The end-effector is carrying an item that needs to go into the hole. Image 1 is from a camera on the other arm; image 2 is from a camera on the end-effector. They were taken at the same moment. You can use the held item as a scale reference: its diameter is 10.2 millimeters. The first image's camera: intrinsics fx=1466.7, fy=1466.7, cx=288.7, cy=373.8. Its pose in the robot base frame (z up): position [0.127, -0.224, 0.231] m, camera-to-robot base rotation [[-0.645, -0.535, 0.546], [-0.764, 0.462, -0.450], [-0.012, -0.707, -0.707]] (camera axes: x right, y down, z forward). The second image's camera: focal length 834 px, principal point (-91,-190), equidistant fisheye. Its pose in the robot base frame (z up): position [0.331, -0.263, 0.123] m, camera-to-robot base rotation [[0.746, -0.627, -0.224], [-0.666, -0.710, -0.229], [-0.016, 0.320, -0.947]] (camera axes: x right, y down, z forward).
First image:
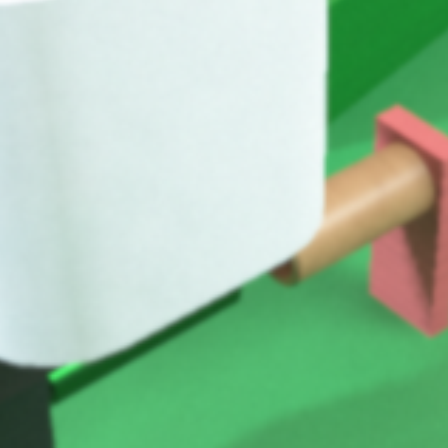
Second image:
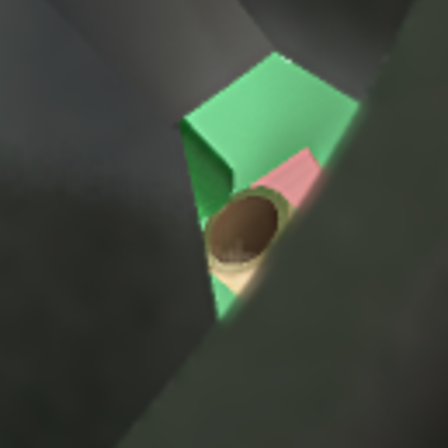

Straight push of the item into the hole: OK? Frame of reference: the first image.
Yes. It's lined up and straight, so guide it straight in.
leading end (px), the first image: (229,278)
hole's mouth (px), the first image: (273,252)
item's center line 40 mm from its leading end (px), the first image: (61,371)
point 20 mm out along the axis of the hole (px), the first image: (195,295)
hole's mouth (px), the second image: (243,229)
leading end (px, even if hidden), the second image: (207,193)
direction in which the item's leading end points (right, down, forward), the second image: [0.67, 0.71, 0.23]
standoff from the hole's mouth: 11.5 mm
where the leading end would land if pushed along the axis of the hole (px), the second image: (242,227)
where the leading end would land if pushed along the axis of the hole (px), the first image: (273,253)
